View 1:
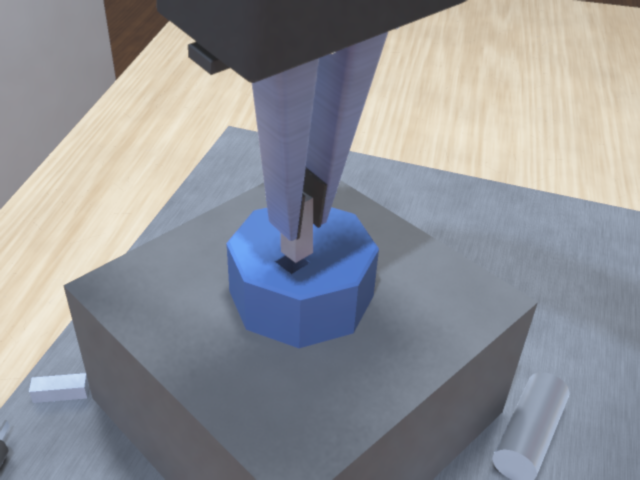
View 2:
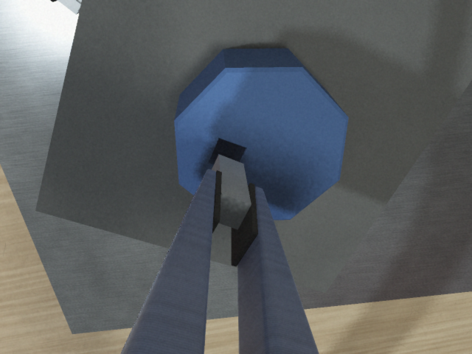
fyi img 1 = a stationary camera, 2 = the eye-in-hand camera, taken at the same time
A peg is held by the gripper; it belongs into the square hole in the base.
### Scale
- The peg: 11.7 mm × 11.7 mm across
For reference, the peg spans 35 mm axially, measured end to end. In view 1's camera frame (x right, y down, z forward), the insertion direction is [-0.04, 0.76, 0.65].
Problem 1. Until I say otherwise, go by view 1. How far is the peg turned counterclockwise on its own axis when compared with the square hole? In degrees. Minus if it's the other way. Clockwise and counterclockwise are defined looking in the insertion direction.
-2.0

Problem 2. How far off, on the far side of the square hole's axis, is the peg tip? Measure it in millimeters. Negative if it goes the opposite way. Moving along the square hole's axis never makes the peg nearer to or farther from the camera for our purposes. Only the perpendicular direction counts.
-2.0
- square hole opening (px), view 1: (292, 261)
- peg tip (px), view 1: (296, 252)
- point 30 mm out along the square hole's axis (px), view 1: (293, 217)
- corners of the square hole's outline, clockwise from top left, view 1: (274, 261), (293, 250), (309, 262), (291, 273)
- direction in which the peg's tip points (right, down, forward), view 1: [-0.01, 0.78, 0.63]
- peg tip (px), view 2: (225, 170)
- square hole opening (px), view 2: (227, 155)
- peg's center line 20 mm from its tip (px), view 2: (227, 192)
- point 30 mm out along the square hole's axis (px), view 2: (229, 189)
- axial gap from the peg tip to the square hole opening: 8.5 mm
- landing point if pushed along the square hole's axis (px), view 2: (225, 161)
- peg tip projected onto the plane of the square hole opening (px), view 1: (296, 264)

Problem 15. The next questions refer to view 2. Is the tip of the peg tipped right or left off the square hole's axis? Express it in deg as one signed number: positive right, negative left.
-0.8

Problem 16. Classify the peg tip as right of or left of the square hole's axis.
left

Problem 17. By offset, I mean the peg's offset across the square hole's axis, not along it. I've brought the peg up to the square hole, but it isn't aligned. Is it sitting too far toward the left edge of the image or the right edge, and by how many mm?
The left edge, 1.1 mm
